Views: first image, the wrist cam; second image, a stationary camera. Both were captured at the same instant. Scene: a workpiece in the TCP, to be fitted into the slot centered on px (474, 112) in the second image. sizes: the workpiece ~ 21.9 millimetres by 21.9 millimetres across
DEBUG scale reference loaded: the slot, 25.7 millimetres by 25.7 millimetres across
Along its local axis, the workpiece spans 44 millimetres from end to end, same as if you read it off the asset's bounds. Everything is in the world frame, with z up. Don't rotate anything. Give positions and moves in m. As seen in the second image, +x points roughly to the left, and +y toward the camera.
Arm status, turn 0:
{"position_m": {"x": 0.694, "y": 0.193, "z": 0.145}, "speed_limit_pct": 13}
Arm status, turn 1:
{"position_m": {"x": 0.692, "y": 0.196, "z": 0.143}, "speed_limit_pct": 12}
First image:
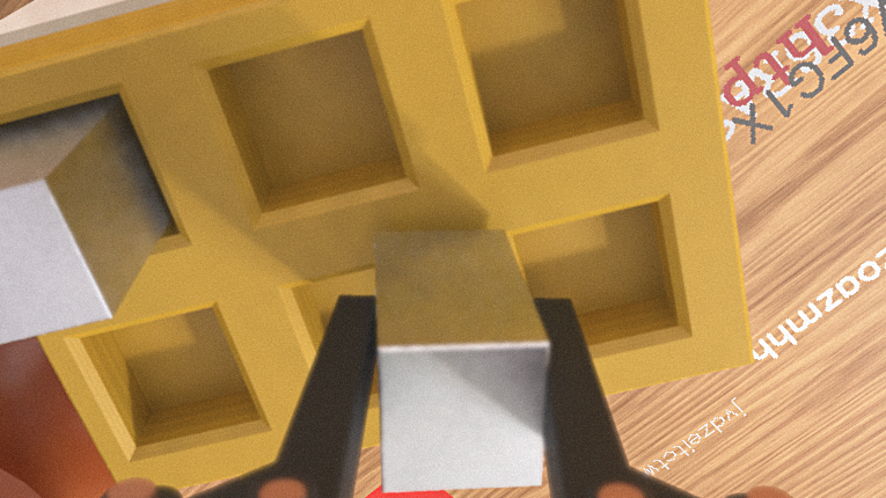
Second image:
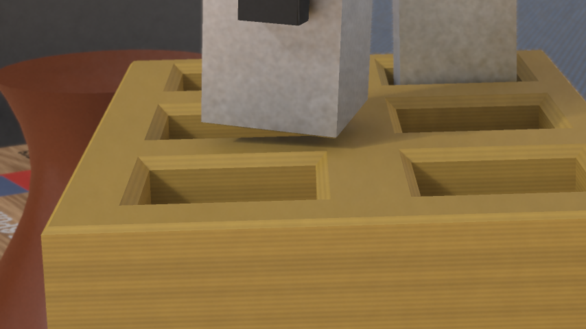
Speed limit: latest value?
12%

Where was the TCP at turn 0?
{"x": 0.694, "y": 0.193, "z": 0.145}
